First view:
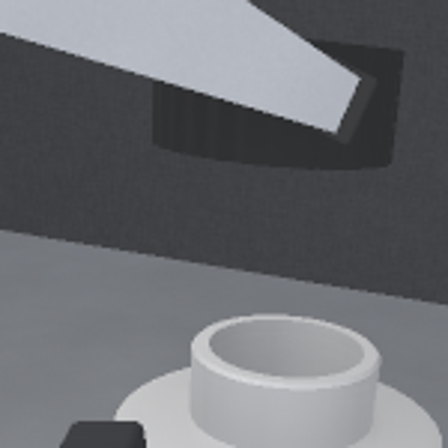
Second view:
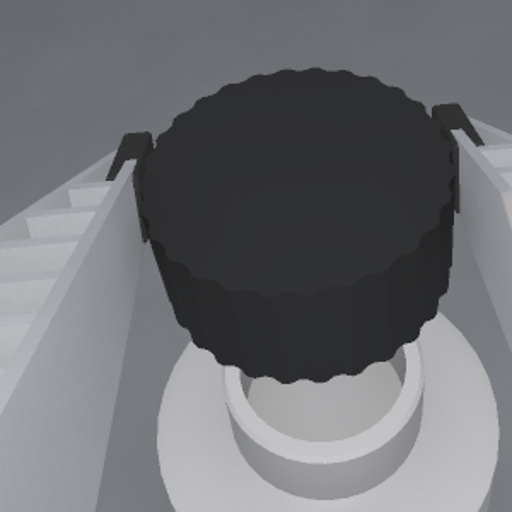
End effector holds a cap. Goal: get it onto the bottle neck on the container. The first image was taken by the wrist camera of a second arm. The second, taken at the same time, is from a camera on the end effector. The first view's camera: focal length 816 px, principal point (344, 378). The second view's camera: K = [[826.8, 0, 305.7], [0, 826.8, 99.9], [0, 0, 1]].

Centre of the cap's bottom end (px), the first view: (273, 150)
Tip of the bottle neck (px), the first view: (287, 346)
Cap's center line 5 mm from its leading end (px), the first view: (275, 126)
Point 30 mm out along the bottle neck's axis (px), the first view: (297, 216)
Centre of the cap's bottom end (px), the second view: (307, 254)
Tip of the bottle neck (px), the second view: (322, 362)
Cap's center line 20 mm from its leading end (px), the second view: (296, 174)
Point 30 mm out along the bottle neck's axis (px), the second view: (315, 274)
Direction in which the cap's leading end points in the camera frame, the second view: [0.09, 0.76, 0.65]
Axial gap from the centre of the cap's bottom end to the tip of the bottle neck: 43 mm
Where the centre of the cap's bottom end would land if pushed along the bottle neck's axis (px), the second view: (319, 388)
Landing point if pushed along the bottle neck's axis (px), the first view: (261, 342)

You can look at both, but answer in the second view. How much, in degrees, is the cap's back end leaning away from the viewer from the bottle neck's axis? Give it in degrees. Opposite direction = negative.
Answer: 0

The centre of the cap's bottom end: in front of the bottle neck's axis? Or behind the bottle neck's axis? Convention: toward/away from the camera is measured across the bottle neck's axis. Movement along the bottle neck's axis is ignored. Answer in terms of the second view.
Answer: In front

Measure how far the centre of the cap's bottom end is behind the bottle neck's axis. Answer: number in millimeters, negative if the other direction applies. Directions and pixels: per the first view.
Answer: +1

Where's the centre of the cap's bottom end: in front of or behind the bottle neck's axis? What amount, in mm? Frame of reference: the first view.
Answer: Behind, 1 mm
